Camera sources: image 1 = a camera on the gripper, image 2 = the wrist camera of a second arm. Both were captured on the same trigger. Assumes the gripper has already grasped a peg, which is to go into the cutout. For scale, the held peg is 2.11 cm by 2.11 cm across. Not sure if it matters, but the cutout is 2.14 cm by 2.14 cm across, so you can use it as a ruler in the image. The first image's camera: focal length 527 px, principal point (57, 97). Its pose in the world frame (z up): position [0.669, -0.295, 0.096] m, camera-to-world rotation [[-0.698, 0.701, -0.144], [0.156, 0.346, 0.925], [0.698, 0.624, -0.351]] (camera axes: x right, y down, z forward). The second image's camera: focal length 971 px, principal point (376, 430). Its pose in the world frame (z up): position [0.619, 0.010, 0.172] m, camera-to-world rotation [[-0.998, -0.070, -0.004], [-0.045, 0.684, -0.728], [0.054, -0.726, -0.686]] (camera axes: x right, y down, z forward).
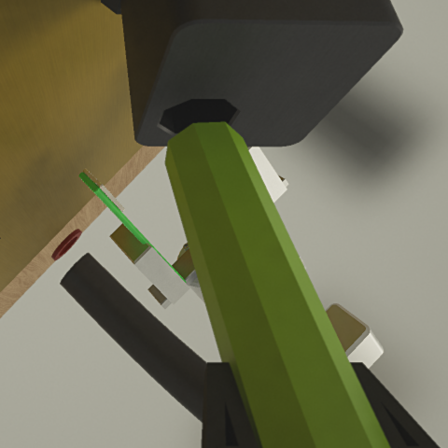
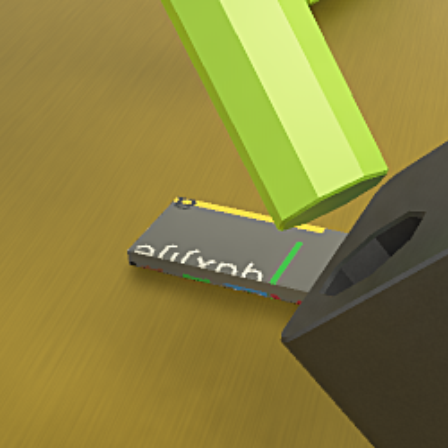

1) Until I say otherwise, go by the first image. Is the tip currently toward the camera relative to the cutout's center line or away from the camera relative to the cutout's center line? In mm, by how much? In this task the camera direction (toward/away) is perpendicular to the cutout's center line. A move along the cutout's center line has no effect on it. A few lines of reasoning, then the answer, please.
The first image: tip at (202, 149), cutout at (197, 118)
The second image: tip at (333, 203), cutout at (371, 253)
Let g be the gap along the axis, d the offset away from the first image's camera, and s the offset to the right in the first image
s ≈ -0.2 mm
In the first image it looks 8.8 mm out along the axis: 0.88 g + 0.47 d = 8.8
In the second image it looks 11.1 mm out along the axis: 0.97 g - 0.22 d - 0.06 s = 11.1
Solving: g = 11.0 mm, d = -1.9 mm
So: toward, 1.9 mm
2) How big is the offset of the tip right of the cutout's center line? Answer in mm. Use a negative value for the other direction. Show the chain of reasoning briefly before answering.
Tip at (202, 149), cutout at (197, 118)
Gap along the axis ≈ 11.0 mm
Pushed straight in, it lands at (196, 115)
Its miss has a component of 0.7 px left
Scale that way ≈ 3.46 px/mm
Offset = 0.7 / 3.46 = 0.2 mm
So: -0.2
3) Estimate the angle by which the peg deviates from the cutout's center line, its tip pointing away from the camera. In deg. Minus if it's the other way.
19
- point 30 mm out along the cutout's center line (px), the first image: (215, 215)
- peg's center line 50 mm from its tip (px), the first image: (264, 313)
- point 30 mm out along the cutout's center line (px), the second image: (263, 117)
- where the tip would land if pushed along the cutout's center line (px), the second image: (371, 250)
